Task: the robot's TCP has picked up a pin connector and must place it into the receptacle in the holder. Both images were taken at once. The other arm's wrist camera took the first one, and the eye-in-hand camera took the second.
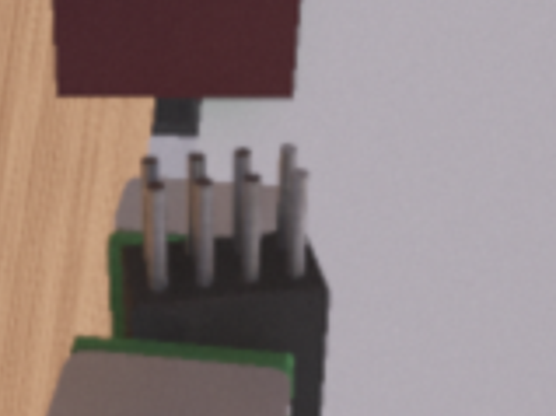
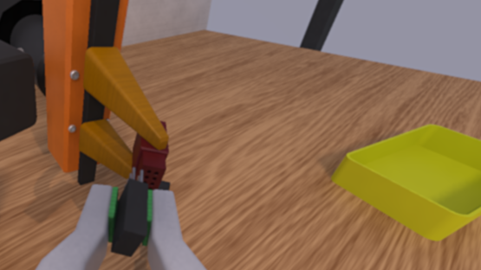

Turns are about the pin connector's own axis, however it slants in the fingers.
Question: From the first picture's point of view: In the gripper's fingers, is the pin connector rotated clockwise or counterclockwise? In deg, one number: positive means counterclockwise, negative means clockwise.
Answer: 17

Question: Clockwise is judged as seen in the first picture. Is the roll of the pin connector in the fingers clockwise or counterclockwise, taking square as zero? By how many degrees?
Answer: Counterclockwise, 17 deg

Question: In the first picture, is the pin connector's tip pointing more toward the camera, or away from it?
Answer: Toward
